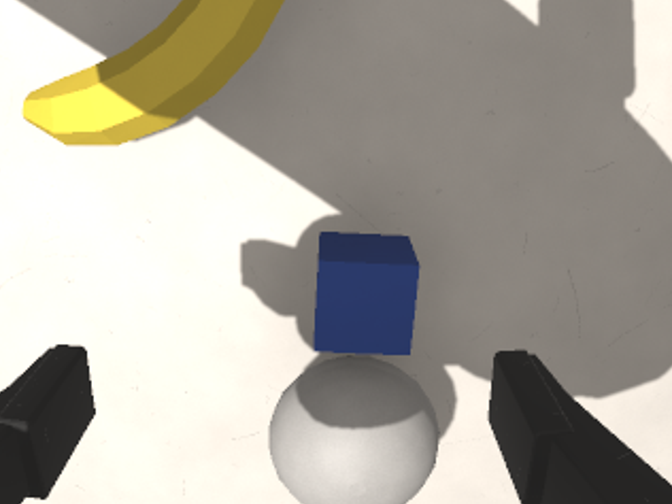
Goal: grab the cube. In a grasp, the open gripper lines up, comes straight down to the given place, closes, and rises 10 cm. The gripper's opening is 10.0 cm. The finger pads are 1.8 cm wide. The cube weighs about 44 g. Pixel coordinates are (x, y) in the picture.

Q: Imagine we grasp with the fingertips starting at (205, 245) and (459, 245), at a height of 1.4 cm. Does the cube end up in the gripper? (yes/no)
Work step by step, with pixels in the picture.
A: Way in: clear.
The fingers overlap it by 2.2 cm from their tips.
Width at the pads: 3.6 cm
Once gripped, the pads press on it head-on.
Weight: about 44 g
Center of mass: (363, 291), 1.6 cm horizontally from the middle of where it's gripped
The pads can hold that.
Answer: yes
